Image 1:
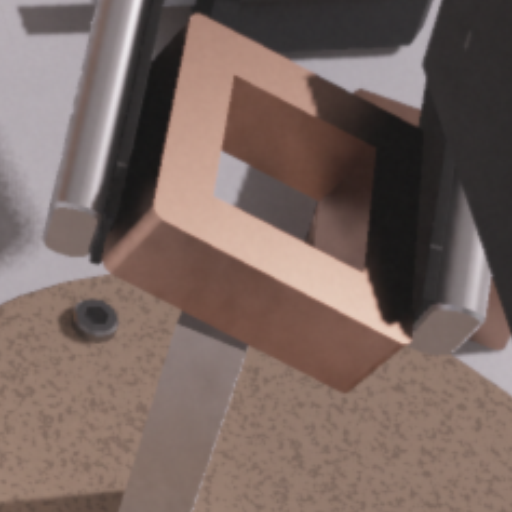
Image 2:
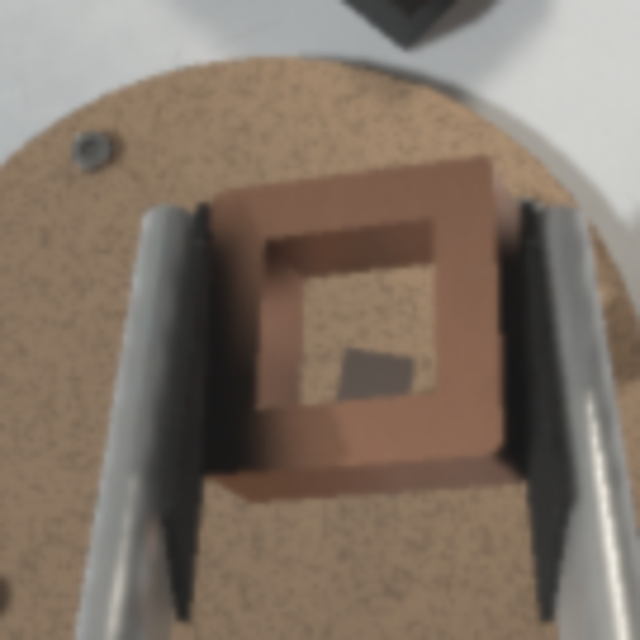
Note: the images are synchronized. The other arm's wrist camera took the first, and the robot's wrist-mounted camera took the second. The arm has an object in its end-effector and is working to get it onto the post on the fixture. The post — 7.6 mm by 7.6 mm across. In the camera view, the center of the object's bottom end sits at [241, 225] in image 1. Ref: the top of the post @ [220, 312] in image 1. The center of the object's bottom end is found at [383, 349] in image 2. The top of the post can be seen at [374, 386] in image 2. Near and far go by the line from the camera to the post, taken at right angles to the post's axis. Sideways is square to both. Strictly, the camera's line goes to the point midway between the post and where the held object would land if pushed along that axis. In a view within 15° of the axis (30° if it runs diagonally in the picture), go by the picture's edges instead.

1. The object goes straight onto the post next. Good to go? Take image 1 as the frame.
No. Tilt the object's back end 19° left, pivoting on its lower end. Twist it 9° clockwise, as seen from its back end. Then push it straight on.
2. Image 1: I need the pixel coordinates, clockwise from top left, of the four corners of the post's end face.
[196, 274], [264, 301], [245, 351], [176, 323]
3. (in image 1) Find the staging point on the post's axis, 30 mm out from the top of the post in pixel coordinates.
[284, 117]
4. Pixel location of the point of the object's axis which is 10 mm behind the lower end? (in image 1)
[292, 175]
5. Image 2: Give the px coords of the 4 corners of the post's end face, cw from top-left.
[345, 346], [416, 357], [404, 428], [332, 416]
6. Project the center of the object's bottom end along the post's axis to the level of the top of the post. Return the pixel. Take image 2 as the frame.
[381, 385]
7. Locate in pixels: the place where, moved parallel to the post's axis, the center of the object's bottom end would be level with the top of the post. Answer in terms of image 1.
[213, 311]
